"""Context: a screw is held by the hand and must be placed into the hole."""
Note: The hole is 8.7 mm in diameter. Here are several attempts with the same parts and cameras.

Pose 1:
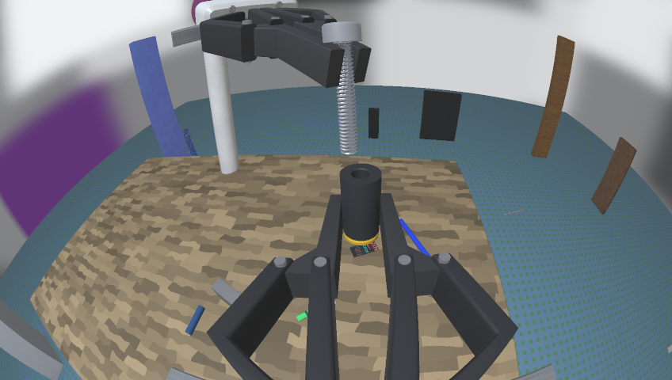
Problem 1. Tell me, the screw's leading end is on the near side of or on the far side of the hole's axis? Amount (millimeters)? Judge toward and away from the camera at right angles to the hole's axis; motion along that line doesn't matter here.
far side, 2.0 mm

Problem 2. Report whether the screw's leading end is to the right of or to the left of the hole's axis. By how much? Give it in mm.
left, 4.9 mm

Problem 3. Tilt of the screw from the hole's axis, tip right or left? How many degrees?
0 degrees

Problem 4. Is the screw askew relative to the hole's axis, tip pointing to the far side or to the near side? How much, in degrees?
0 degrees
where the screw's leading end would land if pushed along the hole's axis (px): [350, 171]
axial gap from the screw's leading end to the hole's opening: 10.3 mm

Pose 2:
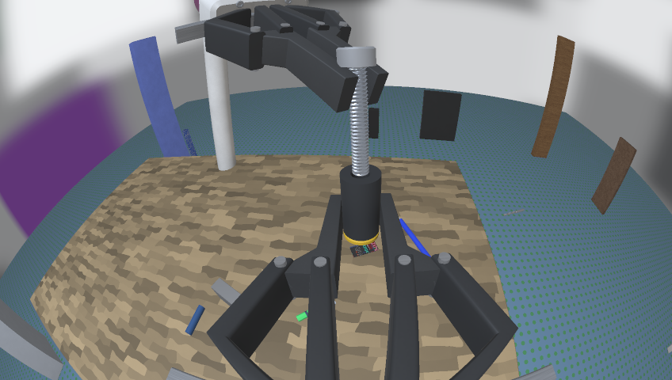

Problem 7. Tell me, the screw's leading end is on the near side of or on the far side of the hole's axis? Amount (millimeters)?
0.0 mm

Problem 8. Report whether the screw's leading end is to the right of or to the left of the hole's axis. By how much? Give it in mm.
0.0 mm

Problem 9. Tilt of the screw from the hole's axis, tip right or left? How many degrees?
0 degrees

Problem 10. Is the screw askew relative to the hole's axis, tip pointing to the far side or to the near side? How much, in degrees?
0 degrees
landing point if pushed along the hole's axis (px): [360, 173]
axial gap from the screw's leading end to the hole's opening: 0.4 mm

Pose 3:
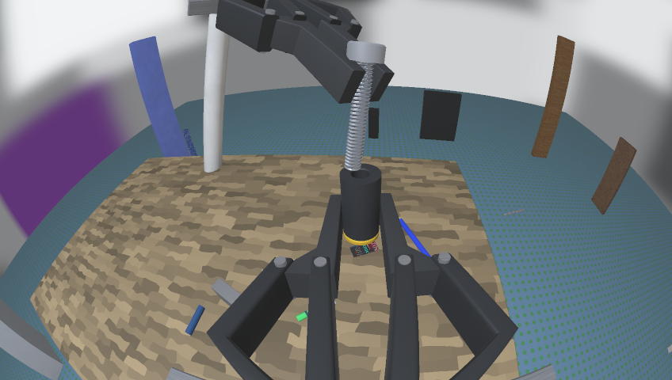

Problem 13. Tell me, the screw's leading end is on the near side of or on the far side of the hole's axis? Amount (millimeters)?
far side, 1.3 mm

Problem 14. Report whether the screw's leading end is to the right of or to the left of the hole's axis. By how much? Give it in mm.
left, 3.7 mm

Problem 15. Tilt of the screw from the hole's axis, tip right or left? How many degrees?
left, 8 degrees

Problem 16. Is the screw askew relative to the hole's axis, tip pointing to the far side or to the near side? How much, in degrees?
near side, 1 degree
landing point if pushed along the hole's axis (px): [352, 171]
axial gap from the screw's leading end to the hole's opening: 2.5 mm

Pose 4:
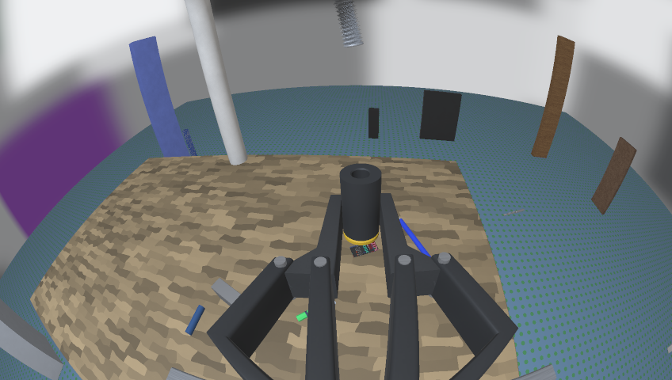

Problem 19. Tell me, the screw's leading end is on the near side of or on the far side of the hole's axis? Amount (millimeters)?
near side, 1.1 mm

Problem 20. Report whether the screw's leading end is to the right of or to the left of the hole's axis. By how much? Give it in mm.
left, 0.8 mm

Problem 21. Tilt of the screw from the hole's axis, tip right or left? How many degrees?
right, 8 degrees

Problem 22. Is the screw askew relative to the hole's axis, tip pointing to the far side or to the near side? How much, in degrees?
far side, 6 degrees
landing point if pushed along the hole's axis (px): [358, 174]
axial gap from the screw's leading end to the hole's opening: 56.6 mm

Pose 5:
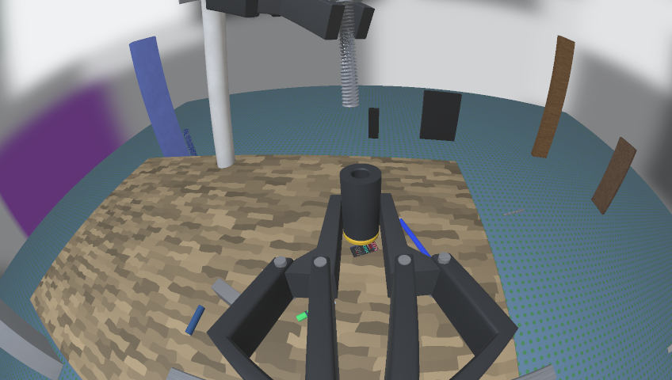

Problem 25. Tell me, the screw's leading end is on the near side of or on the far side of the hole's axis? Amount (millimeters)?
far side, 12.1 mm

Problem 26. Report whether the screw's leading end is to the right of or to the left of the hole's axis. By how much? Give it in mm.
left, 3.4 mm

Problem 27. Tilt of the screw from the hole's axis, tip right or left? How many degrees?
0 degrees

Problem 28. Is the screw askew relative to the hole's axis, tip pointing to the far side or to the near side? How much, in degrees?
0 degrees
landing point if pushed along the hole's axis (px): [353, 161]
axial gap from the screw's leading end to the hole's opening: 29.1 mm
